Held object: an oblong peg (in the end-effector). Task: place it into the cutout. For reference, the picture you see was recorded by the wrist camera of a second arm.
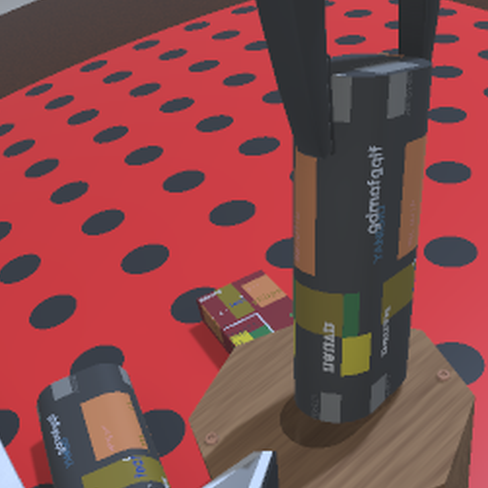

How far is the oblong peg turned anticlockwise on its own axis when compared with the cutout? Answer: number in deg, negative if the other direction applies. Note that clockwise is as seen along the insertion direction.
12

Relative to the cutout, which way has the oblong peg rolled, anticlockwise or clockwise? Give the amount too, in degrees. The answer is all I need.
Anticlockwise, 12°

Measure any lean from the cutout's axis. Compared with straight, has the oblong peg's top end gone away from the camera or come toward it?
Away

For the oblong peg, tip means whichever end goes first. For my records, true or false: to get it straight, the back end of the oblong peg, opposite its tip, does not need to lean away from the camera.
True

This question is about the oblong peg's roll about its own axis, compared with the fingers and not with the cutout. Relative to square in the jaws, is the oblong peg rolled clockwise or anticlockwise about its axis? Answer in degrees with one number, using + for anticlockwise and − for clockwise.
-1
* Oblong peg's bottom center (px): (352, 383)
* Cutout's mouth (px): (339, 399)
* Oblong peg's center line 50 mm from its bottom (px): (358, 229)
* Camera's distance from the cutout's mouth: 22.6 cm
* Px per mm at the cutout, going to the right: 3.2
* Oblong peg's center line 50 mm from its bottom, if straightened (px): (337, 249)
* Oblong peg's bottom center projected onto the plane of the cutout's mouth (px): (353, 398)
